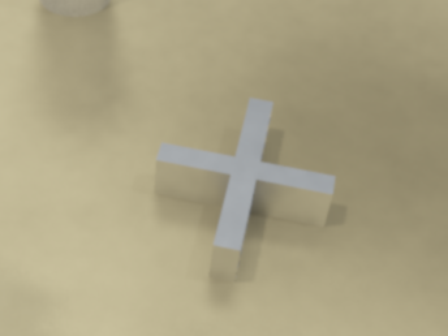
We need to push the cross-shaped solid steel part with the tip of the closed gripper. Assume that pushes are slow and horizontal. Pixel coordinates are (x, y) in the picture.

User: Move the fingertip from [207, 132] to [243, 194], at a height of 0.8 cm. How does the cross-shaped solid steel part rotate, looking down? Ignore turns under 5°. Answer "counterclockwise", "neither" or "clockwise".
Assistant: neither
